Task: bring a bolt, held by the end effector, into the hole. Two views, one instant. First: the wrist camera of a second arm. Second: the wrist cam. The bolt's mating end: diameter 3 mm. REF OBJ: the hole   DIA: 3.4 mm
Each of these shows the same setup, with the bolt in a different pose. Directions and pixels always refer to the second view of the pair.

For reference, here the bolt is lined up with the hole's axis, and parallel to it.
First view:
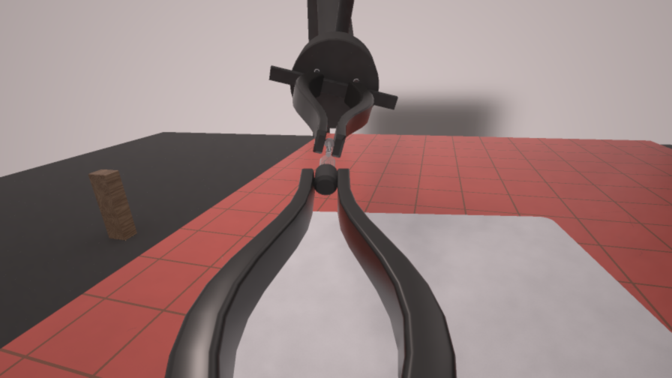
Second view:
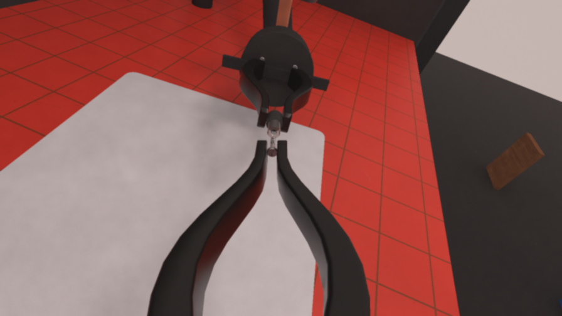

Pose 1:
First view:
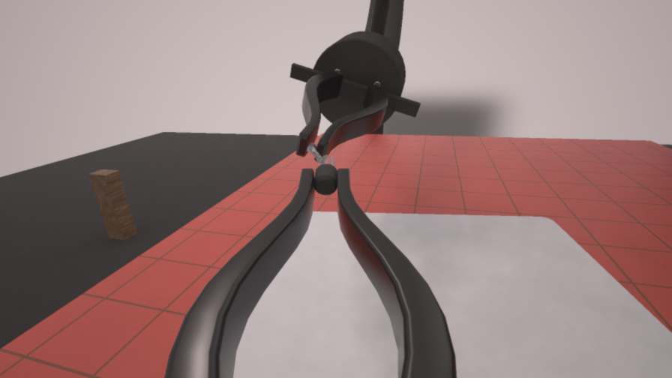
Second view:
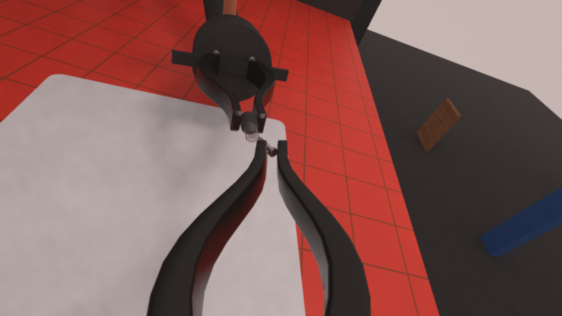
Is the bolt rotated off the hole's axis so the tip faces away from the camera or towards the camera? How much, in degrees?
9.4 deg towards
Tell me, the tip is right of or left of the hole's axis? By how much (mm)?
3.9 mm right
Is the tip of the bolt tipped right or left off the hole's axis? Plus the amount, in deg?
19.5 deg left
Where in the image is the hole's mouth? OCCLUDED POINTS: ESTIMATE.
(252, 136)

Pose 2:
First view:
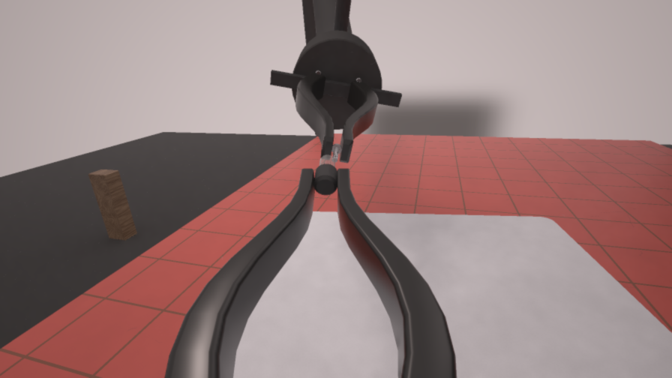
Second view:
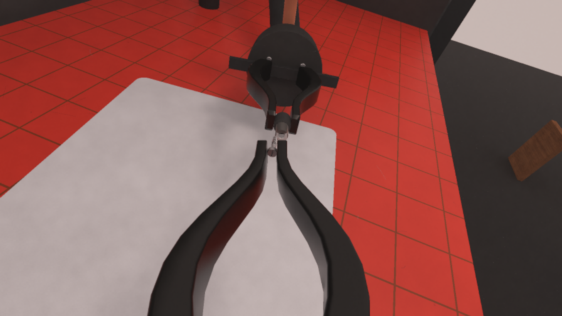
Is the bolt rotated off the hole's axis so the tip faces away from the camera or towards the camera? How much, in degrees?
2.1 deg towards
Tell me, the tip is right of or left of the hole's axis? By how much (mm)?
3.6 mm left
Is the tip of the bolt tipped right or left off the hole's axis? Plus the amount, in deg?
3.1 deg right
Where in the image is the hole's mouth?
(281, 135)

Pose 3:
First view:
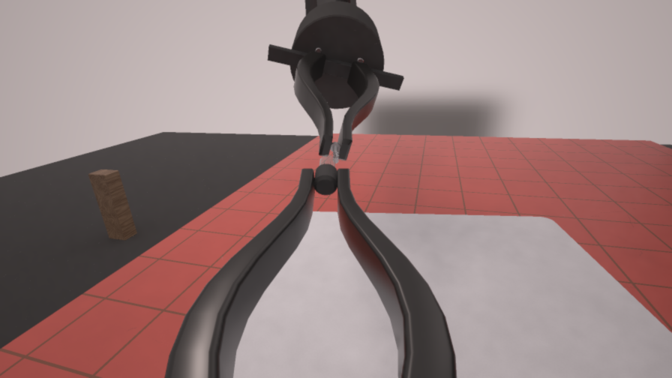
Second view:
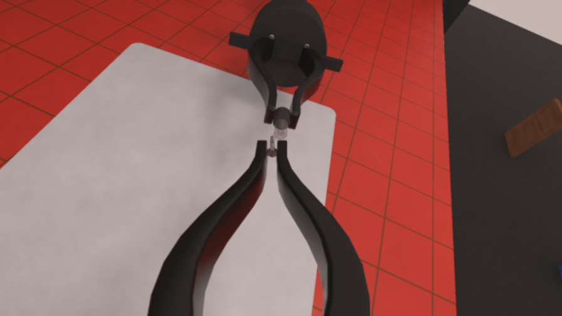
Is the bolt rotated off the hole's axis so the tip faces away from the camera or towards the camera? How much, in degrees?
3.6 deg away
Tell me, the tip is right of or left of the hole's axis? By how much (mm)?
4.3 mm left
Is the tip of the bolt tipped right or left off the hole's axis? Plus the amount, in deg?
3.3 deg left
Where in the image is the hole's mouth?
(280, 134)

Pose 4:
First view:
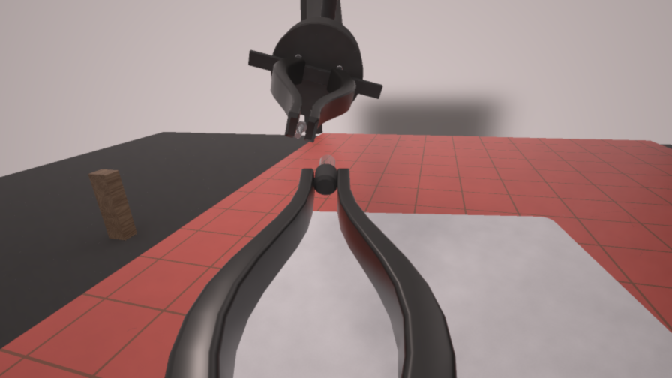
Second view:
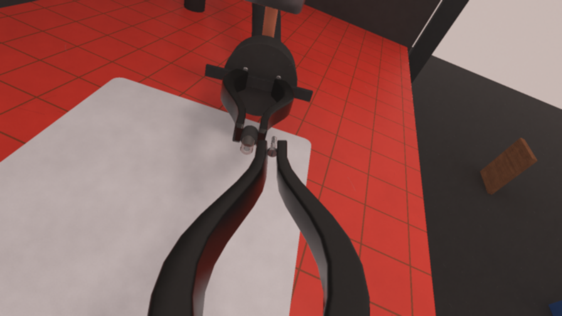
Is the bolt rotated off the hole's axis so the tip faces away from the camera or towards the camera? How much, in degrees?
4.1 deg towards
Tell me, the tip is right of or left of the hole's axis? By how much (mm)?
15.6 mm right
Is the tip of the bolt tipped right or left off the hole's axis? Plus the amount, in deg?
1.8 deg right
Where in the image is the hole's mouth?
(246, 149)

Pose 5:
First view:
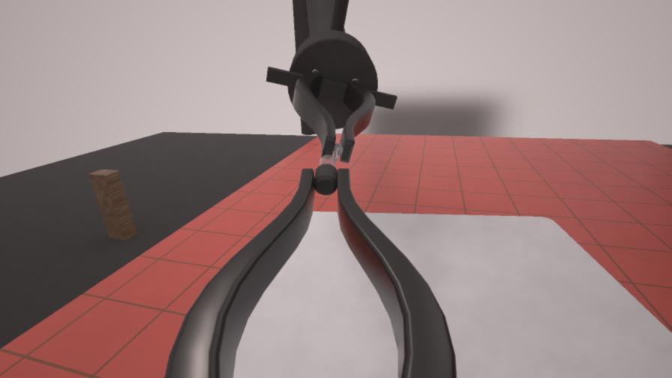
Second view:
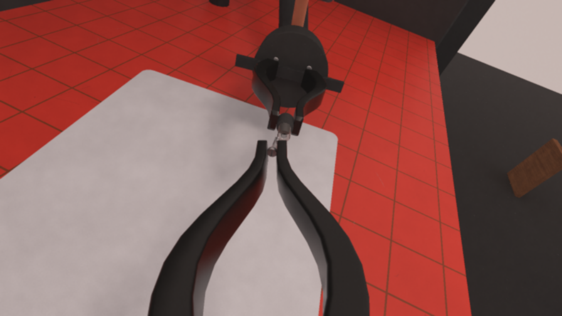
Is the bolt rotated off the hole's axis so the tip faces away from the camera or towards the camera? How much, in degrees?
1.5 deg towards
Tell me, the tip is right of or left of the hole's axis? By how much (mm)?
3.6 mm left
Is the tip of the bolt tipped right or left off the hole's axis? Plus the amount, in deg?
6.2 deg right
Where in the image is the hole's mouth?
(283, 136)
